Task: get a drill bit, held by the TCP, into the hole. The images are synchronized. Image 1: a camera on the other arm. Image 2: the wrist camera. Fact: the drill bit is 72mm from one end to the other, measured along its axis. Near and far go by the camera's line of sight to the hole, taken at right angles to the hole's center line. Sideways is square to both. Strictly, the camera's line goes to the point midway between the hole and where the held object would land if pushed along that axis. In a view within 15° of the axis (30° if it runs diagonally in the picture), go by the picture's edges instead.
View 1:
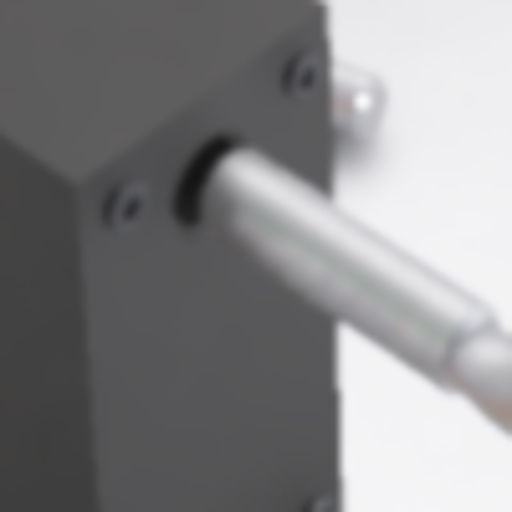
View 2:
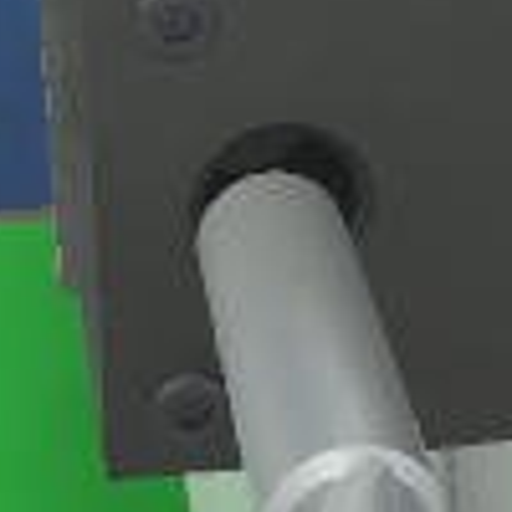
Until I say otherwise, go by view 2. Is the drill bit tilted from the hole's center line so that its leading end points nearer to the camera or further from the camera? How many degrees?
1° nearer
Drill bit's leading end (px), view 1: [226, 188]
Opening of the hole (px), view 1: [211, 186]
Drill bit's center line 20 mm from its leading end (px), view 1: [376, 287]
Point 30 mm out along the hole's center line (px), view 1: [444, 338]
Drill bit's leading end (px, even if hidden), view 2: [269, 233]
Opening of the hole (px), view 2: [282, 212]
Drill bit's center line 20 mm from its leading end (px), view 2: [318, 402]
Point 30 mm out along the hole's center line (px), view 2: [377, 460]
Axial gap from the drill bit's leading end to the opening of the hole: 2.4 mm
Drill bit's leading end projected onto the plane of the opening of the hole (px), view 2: [263, 217]
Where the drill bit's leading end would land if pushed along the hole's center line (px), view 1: [209, 177]

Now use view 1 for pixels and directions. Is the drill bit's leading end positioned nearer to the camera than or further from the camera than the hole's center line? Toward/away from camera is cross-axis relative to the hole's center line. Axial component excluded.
Nearer
